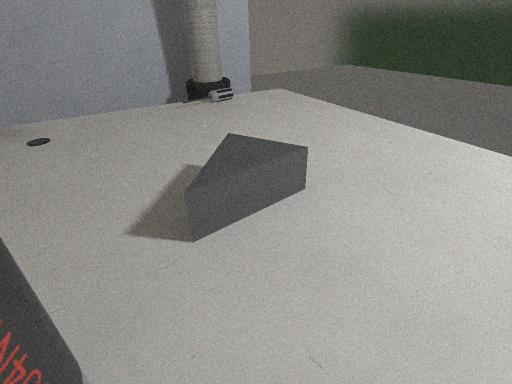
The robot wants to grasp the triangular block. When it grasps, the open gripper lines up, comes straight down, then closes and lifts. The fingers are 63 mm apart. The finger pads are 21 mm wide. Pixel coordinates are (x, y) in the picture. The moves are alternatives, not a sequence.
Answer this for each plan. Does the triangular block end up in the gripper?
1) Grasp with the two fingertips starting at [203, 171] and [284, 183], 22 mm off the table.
Yes
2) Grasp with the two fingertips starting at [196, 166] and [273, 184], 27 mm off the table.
Yes
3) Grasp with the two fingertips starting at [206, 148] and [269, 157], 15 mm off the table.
No
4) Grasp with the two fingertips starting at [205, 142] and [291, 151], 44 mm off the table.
No
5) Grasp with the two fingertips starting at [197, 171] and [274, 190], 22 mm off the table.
Yes
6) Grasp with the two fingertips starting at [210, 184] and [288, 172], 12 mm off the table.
No
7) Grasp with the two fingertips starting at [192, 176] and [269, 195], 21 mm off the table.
Yes
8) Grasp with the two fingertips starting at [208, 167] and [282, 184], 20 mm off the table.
Yes
